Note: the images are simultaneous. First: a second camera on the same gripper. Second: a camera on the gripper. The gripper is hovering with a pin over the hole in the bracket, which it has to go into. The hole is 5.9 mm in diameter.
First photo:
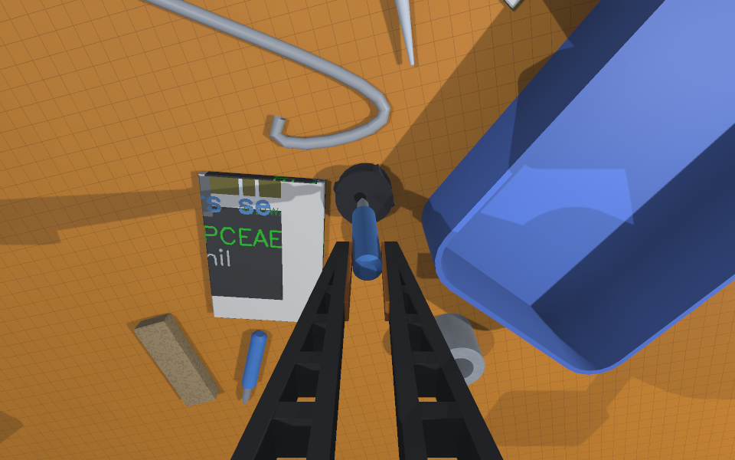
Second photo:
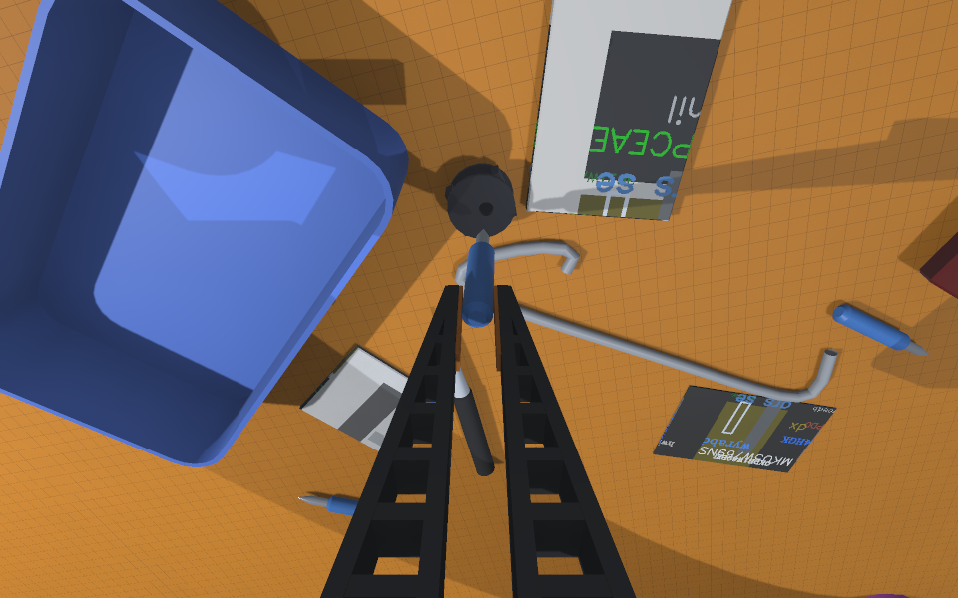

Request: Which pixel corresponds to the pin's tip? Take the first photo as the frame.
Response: (362, 198)

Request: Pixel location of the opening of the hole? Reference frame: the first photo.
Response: (360, 198)

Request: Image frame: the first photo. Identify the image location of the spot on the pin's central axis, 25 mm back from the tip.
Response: (364, 222)

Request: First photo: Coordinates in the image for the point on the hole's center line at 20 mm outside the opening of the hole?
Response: (359, 215)

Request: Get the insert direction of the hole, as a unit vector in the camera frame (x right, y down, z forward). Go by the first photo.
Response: [0.00, -0.42, 0.91]

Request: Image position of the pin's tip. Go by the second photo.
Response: (483, 230)

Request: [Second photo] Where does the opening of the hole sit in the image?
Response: (486, 209)

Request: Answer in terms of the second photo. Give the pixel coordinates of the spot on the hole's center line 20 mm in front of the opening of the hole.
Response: (486, 230)

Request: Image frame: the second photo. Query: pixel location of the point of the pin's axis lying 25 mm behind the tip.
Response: (481, 260)

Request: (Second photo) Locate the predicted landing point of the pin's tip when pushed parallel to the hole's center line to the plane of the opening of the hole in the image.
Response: (483, 218)

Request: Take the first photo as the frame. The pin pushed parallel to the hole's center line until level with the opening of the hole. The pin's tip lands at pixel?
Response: (362, 190)

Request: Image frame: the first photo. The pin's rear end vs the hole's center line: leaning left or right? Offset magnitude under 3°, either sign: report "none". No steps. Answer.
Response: none

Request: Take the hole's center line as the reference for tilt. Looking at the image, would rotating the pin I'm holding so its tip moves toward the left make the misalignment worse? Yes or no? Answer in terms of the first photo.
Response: Yes

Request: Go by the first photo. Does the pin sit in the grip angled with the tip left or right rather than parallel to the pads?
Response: left

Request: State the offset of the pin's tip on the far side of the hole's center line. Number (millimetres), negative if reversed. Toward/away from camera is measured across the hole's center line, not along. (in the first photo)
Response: -4.1

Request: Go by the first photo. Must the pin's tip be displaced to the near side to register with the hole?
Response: no
